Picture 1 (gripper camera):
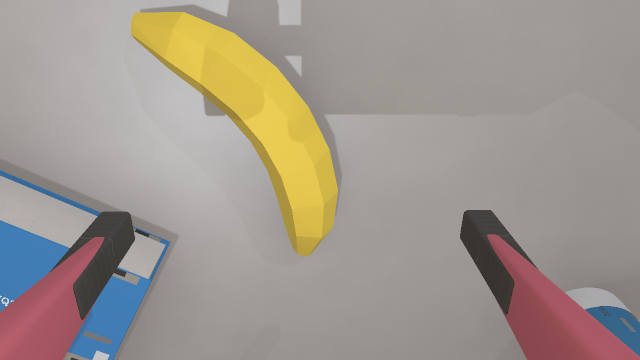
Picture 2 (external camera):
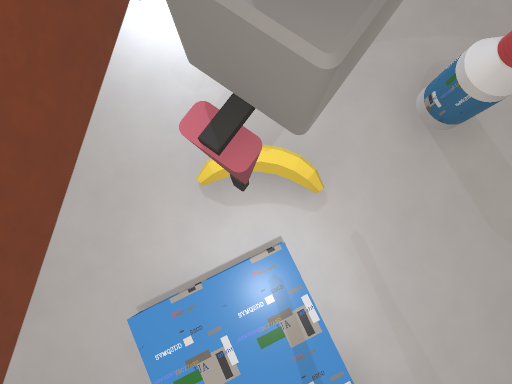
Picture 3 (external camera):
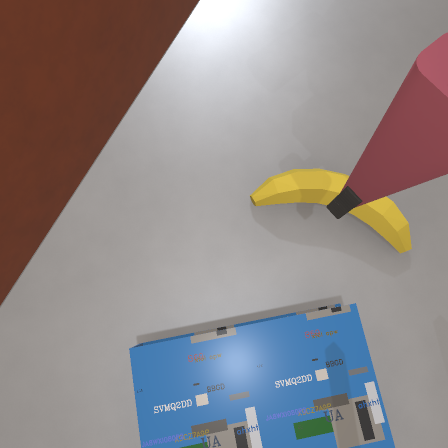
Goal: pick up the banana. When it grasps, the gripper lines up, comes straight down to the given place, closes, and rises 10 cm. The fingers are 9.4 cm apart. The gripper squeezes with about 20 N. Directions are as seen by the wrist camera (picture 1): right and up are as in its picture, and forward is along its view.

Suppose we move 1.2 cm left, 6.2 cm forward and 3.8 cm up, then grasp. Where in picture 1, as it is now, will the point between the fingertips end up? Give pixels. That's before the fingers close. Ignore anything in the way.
[277, 120]

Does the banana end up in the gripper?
Yes.
